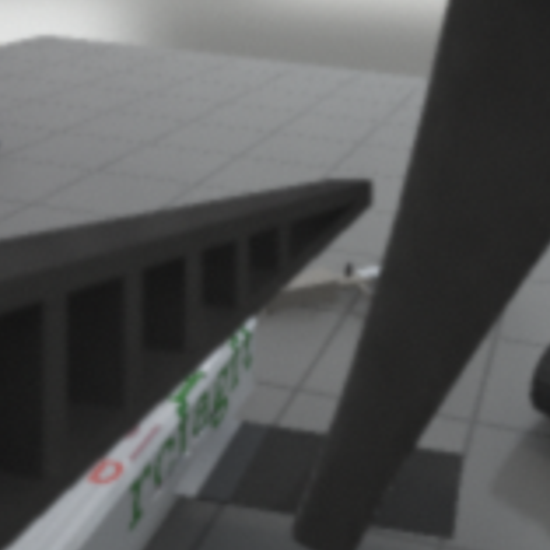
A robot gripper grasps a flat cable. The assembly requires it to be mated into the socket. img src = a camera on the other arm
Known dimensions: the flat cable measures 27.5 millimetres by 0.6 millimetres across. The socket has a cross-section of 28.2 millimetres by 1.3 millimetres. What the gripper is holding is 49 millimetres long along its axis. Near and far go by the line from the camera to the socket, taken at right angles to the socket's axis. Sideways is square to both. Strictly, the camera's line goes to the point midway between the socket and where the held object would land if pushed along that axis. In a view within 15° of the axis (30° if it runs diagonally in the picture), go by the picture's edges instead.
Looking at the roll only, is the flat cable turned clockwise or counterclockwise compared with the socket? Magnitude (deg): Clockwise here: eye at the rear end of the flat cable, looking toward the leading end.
Clockwise, 5°
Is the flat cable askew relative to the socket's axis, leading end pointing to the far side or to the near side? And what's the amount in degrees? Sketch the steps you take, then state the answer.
If it were straight, the flat cable would be seen about 72° from end-on
It's seen about 75° from end-on
Its rear end leans 75 - 72 = 3° to the far side, so its leading end points to the near side
=> Near side, 3°
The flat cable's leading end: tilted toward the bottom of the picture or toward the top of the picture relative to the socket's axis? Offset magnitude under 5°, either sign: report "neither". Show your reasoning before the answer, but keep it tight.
Leading end at [199, 453]
30 mm back along its center line: [356, 477]
If it were straight, that would be at [354, 481]
The difference has a component of 4.5 px toward the top of the picture
At about 5.94 px/mm, that's 4.5 / 5.94 = 0.8 mm
Its rear end leans asin(0.8 / 30) = 2° that way, so its leading end points toward the bottom of the picture
=> neither
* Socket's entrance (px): [187, 450]
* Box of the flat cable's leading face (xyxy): [173, 418, 222, 493]
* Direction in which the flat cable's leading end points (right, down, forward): [-0.99, -0.11, 0.10]
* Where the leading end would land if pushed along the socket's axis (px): [190, 452]
